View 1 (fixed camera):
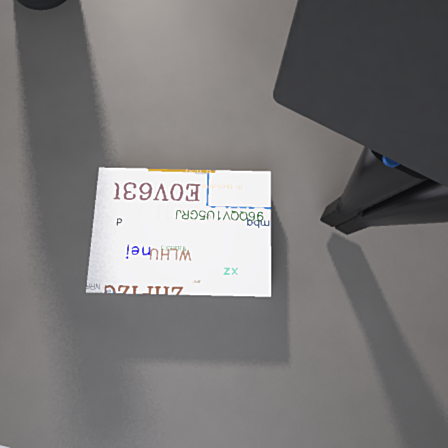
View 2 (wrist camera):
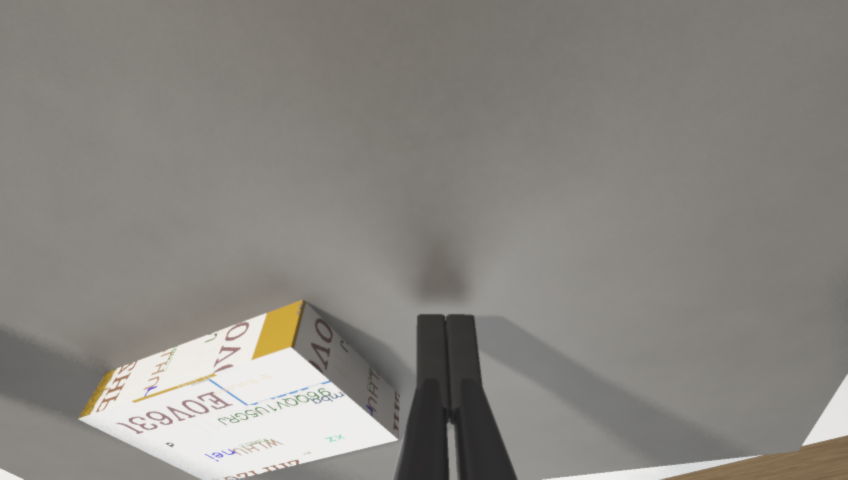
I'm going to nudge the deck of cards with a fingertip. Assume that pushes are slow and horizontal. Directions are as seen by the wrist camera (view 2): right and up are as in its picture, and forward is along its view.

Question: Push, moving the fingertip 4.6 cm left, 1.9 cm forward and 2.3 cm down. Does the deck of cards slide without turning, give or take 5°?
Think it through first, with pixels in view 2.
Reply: The push goes from (445, 323) to (321, 374).
In view 2, it goes mostly left.
The center of mass is at (251, 406). Projected to the push's height, it's at (252, 401).
The push's line passes through the center of mass.
Pushing left, through the center of mass, slides it with almost no turn.
Answer: Yes
